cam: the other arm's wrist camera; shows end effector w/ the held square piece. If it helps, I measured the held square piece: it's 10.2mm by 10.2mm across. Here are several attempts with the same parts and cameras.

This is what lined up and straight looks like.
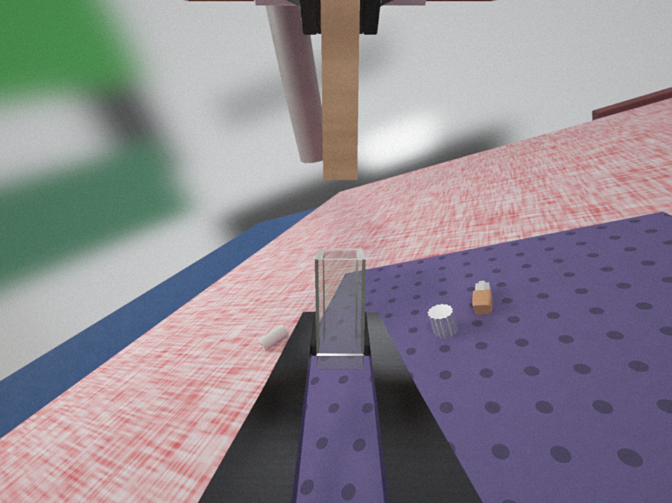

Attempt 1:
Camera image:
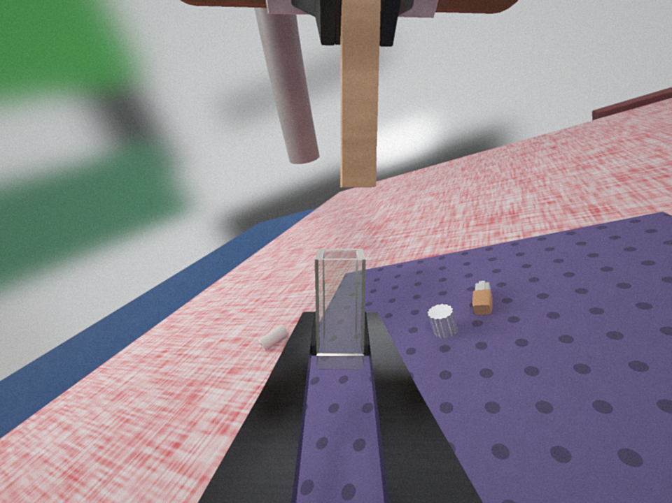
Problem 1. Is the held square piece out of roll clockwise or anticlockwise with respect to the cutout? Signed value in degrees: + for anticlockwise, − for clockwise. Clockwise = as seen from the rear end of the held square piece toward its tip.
3
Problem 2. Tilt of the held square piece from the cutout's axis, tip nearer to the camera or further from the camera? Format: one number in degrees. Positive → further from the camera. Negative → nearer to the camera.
-2
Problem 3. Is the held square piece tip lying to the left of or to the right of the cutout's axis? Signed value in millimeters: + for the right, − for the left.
5

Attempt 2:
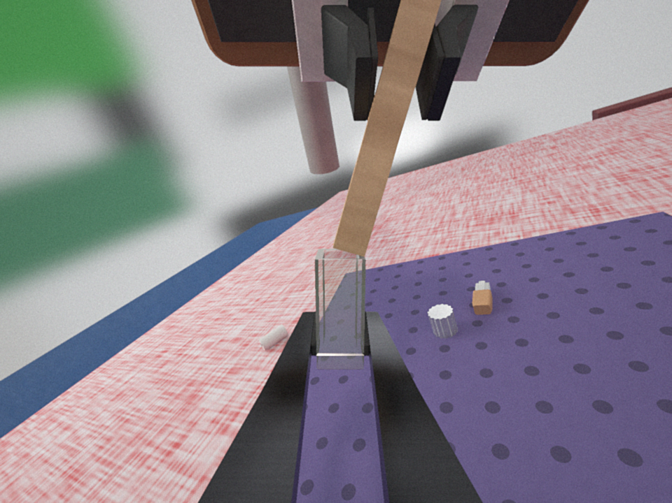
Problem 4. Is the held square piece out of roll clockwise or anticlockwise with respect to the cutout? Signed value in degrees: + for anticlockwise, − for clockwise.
0
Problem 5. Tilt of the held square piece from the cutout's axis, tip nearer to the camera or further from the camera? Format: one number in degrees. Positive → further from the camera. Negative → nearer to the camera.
-4
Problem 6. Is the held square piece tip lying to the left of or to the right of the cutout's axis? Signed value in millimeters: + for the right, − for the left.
3
